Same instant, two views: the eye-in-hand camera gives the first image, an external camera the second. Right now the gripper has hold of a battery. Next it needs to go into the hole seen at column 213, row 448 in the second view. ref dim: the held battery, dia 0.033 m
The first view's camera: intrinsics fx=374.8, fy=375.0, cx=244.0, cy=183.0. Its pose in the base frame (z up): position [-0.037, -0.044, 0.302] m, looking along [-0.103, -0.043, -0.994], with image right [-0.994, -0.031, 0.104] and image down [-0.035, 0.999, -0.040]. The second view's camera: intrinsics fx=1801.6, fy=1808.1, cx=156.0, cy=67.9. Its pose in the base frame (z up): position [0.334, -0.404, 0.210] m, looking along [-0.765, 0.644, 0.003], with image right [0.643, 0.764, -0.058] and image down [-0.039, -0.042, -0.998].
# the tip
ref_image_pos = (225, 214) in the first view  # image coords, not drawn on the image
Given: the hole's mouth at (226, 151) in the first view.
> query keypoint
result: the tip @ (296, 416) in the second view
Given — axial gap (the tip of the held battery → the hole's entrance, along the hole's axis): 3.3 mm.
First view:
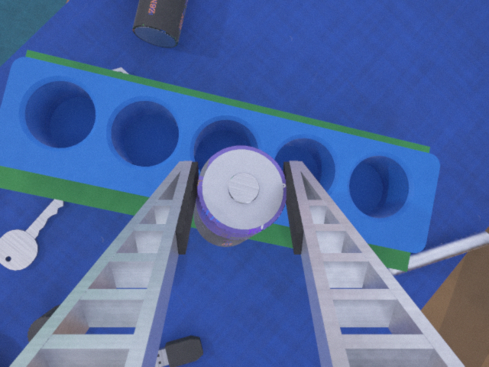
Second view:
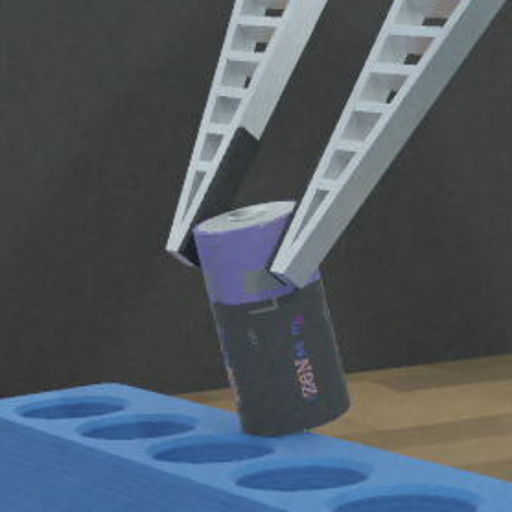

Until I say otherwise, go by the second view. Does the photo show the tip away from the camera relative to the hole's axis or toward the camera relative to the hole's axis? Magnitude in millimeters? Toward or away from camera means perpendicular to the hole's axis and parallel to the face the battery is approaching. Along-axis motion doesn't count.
Away, 23 mm
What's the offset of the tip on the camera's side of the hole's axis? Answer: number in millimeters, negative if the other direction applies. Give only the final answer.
-23
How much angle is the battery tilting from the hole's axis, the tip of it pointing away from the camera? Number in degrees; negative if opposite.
6
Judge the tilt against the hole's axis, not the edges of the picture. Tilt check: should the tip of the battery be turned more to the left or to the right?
left
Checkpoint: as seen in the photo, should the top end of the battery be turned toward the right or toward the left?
right
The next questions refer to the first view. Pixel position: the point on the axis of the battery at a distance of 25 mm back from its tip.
(231, 206)
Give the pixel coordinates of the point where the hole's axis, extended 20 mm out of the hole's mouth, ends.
(229, 146)
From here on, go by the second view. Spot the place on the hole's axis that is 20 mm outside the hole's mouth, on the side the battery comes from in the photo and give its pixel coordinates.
(209, 376)
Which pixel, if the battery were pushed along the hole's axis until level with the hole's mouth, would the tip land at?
(296, 427)
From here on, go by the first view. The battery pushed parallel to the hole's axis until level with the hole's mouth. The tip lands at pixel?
(225, 214)
